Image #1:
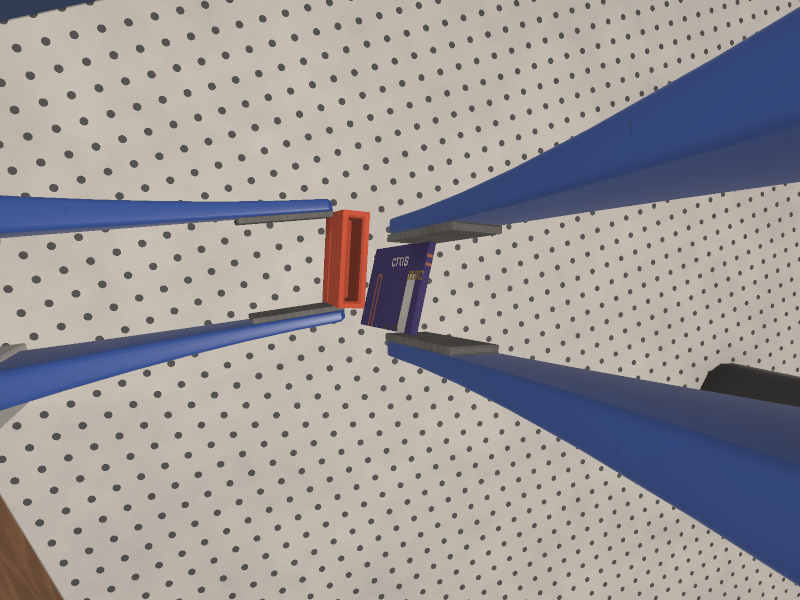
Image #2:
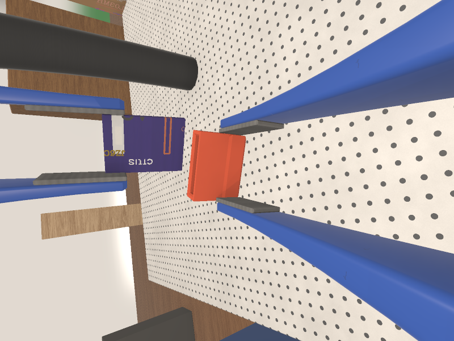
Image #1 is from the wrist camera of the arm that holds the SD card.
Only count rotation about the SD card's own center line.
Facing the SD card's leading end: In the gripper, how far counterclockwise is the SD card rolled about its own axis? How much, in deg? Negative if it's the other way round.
12

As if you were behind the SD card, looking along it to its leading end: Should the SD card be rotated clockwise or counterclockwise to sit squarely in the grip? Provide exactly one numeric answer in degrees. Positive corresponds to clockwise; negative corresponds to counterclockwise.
-12

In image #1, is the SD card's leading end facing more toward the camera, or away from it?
Away
